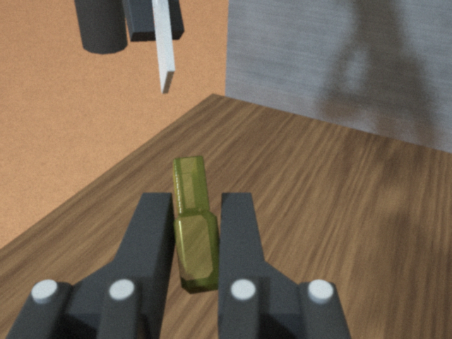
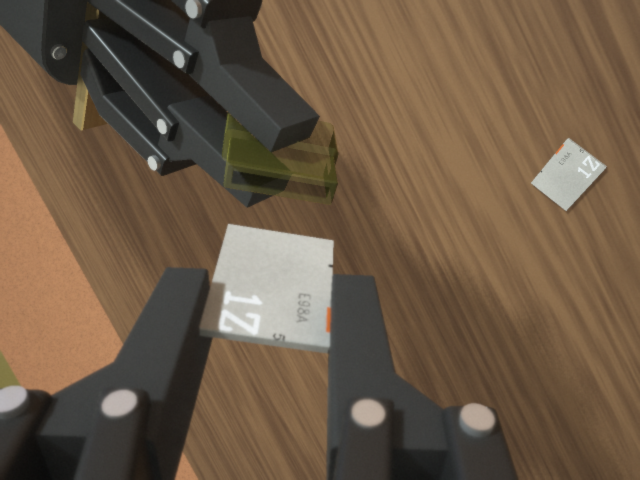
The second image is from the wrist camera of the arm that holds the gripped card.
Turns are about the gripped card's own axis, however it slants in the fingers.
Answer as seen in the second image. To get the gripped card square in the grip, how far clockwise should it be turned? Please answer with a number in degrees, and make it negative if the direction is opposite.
-8
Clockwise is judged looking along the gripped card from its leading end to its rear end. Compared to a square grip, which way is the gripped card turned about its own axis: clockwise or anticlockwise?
Anticlockwise
